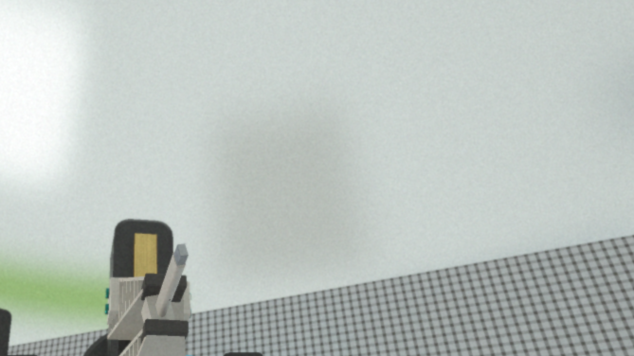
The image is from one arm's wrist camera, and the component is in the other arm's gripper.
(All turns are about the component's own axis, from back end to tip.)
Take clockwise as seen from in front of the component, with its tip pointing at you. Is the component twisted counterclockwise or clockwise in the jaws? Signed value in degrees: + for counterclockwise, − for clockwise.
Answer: +13
